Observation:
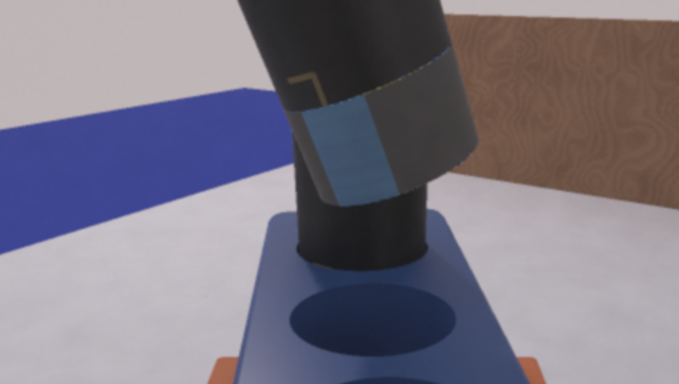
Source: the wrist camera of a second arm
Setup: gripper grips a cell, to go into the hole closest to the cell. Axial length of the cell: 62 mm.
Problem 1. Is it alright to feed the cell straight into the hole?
No. Swing the cell's back end 20 degrees right and 4 degrees away from the camera, pivoting on its tip. Move the cell 5 mm left and 8 mm towards the camera. Then push it straight in.
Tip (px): (398, 166)
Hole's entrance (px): (372, 316)
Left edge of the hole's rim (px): (290, 315)
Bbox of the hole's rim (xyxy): [289, 283, 456, 356]
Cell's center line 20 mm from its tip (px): (362, 65)
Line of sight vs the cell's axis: 73 degrees
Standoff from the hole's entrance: 29 mm
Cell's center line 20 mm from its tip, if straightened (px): (399, 57)
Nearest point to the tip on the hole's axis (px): (372, 177)
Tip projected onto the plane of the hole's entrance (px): (396, 299)
